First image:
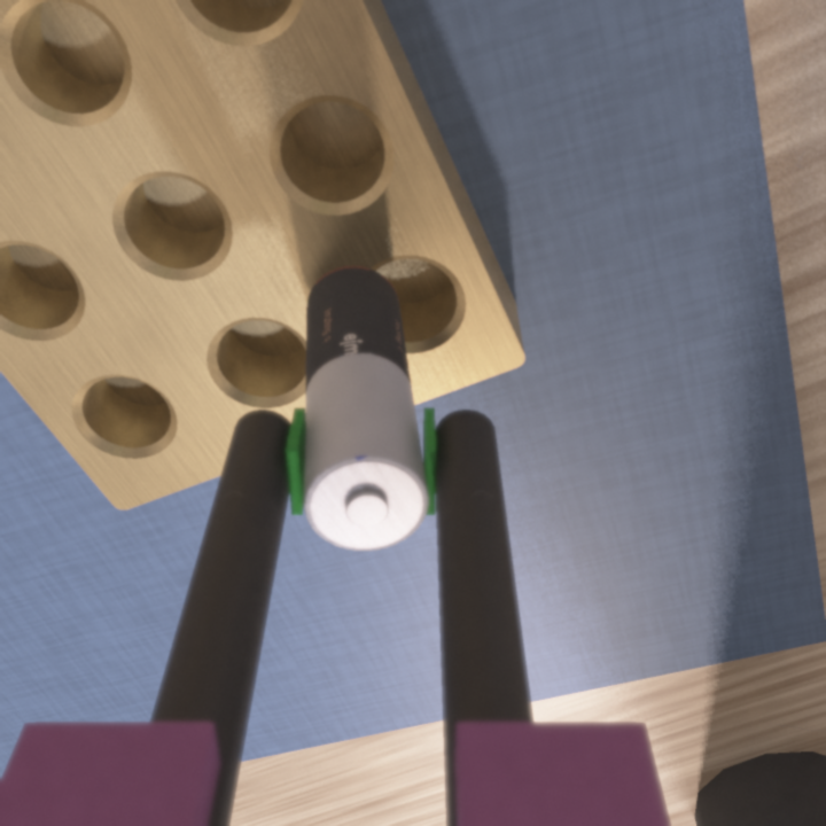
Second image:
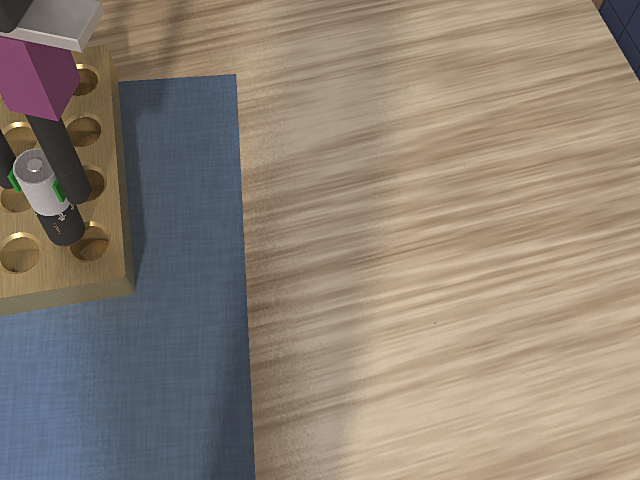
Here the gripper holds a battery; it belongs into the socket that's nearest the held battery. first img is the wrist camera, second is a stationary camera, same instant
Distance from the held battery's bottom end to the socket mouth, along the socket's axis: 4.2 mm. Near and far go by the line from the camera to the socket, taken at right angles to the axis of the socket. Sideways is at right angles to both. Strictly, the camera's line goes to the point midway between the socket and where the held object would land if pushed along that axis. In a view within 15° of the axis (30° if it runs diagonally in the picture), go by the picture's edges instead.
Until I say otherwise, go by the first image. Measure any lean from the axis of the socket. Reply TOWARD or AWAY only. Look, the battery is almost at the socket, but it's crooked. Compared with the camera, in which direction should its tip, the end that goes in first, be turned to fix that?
TOWARD
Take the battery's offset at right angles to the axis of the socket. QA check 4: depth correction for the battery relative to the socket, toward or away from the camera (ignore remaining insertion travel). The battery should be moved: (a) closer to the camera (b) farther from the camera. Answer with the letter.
b
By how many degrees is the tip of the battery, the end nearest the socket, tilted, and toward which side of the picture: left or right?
4.9° to the left
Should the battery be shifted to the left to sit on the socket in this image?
No
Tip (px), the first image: (353, 306)
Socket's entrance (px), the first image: (409, 306)
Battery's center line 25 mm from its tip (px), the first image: (357, 365)
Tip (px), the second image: (66, 230)
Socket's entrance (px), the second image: (88, 241)
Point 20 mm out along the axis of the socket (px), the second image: (77, 225)
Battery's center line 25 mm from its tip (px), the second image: (56, 209)
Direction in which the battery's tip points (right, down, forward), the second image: [-0.10, 0.43, 0.90]
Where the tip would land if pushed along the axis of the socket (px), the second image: (68, 233)
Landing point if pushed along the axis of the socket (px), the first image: (354, 297)
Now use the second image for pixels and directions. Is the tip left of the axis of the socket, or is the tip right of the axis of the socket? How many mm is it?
6.4 mm left
